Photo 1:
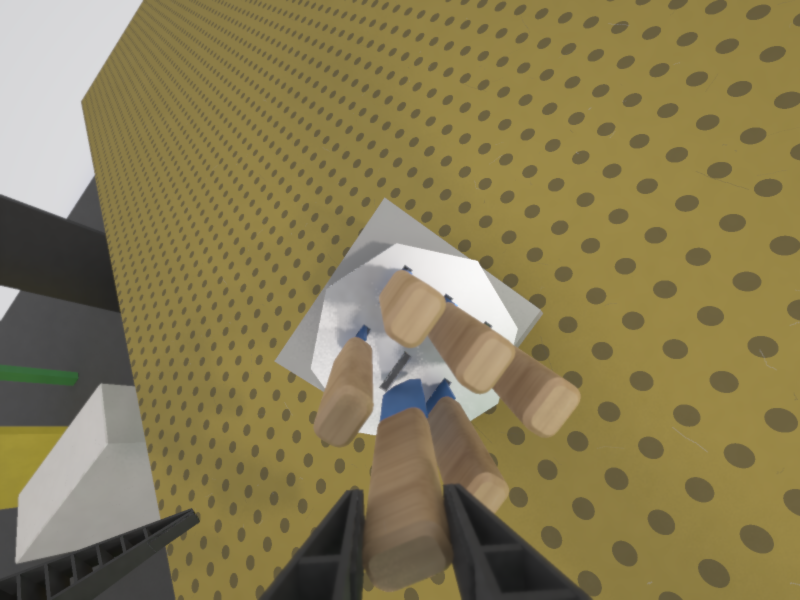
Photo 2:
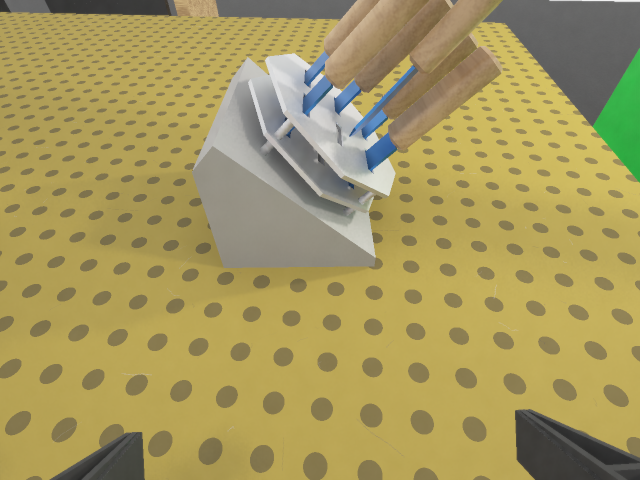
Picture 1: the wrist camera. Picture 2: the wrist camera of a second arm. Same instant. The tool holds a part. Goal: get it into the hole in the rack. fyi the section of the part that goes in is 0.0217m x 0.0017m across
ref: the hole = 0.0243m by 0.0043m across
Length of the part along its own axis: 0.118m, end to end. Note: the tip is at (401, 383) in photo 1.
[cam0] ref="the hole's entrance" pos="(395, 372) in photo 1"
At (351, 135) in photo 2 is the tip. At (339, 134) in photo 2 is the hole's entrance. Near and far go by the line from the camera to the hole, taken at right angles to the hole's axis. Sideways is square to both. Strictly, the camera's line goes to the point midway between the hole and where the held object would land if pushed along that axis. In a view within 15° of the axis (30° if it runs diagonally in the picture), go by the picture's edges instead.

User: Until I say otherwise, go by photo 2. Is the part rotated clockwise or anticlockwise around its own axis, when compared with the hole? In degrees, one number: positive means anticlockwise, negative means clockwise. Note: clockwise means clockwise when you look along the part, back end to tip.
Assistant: -30.2
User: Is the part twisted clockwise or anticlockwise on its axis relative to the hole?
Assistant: clockwise
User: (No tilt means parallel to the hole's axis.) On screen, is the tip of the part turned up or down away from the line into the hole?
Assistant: down
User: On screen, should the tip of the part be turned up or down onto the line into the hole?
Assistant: up
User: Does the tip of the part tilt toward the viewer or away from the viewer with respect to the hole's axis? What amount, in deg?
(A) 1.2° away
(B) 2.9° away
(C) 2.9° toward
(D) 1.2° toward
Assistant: B
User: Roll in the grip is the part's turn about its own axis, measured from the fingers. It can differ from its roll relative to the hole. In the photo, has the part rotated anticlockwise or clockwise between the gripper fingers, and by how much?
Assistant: It has rotated 22.7° anticlockwise between the fingers.
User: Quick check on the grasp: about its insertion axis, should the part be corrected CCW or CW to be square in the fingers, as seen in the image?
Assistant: CW
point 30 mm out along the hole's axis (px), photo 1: (400, 393)
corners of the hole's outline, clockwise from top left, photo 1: (404, 352), (411, 356), (386, 391), (380, 387)
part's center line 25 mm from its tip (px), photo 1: (402, 401)
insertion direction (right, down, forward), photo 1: [-0.06, -0.14, 0.99]
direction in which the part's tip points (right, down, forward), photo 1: [0.02, -0.11, 0.99]
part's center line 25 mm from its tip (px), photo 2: (381, 104)
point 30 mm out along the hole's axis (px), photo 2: (377, 99)
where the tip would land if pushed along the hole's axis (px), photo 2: (345, 141)
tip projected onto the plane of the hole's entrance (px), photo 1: (401, 379)
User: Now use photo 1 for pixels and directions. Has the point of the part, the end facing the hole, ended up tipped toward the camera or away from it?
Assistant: Away from it
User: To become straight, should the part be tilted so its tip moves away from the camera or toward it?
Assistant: It should be tilted so its tip moves toward the camera.
